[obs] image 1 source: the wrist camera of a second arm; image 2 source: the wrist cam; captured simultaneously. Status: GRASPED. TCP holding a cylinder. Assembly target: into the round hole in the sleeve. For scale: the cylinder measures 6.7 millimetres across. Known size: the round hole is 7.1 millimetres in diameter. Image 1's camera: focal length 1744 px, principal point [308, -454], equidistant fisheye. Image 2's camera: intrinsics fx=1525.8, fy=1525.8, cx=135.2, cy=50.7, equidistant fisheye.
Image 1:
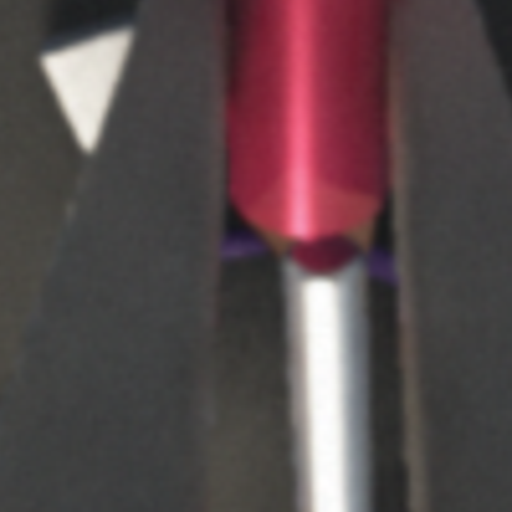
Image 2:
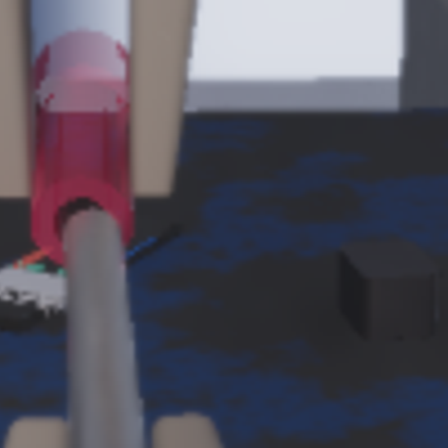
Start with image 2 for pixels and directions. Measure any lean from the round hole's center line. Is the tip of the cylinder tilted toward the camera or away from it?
away

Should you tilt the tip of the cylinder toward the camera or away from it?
toward

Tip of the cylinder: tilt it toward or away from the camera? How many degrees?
Toward, 2°

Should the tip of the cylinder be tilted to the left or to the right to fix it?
The tip should be tilted to the right.

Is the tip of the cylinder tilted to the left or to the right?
The tip is tilted to the left.

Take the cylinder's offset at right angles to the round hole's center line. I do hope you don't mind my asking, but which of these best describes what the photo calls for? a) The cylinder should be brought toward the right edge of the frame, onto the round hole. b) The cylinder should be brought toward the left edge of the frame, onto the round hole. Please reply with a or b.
b

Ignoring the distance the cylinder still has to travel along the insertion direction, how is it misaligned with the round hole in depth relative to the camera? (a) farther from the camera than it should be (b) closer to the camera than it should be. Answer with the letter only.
b

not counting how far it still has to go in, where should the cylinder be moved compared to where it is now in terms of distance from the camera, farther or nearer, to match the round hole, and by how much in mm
farther, 2 mm
